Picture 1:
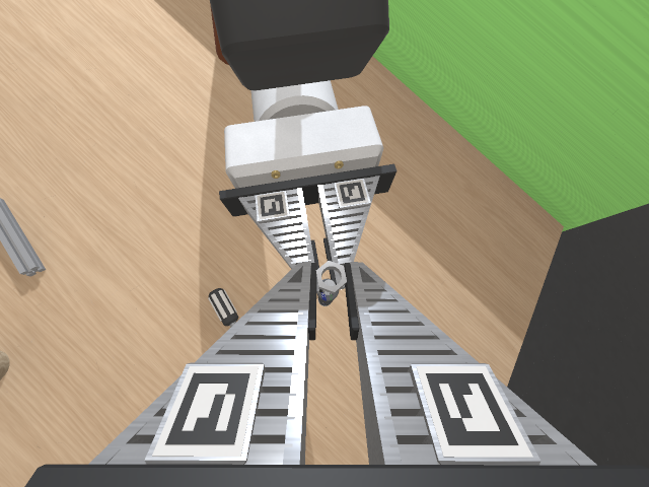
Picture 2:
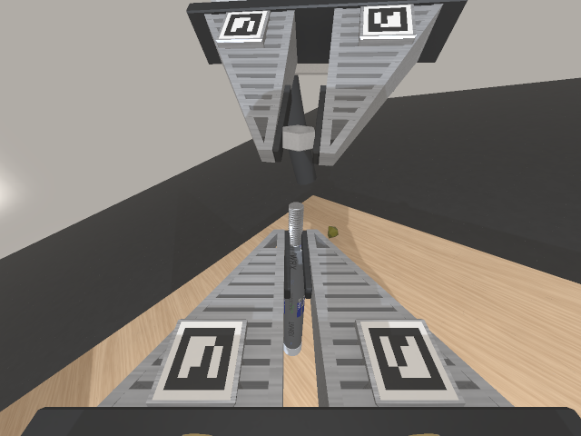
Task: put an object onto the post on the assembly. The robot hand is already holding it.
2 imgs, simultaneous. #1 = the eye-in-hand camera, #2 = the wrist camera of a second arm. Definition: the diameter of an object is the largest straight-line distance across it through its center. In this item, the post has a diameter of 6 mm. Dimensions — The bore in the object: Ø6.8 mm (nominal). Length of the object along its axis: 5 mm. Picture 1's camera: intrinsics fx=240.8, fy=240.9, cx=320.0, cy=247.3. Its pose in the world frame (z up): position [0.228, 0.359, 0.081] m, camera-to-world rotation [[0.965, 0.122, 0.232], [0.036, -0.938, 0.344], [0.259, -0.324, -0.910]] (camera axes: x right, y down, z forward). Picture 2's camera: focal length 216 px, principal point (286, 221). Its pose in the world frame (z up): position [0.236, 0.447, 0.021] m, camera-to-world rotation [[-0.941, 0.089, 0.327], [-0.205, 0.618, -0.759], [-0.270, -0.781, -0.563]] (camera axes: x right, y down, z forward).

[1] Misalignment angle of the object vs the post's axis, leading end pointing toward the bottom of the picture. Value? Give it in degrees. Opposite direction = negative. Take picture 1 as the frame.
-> 2.1
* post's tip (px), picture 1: (329, 285)
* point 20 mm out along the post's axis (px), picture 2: (297, 152)
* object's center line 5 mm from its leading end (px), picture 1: (331, 276)
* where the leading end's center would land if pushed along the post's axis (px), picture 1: (329, 285)
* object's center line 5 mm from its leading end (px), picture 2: (298, 129)
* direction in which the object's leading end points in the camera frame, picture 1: [0.02, 0.30, 0.95]
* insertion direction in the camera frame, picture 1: [0.00, 0.26, 0.96]
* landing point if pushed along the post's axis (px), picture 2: (296, 205)
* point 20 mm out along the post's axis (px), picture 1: (330, 279)
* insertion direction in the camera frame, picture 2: [0.00, 0.83, 0.56]

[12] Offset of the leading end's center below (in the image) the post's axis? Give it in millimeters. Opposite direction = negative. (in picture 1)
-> 0
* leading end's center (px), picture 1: (331, 278)
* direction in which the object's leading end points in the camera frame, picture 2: [-0.01, 0.80, 0.59]
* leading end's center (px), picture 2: (297, 146)
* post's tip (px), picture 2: (296, 205)

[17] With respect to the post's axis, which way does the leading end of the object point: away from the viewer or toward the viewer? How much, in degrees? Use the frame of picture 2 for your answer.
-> 2.2° away
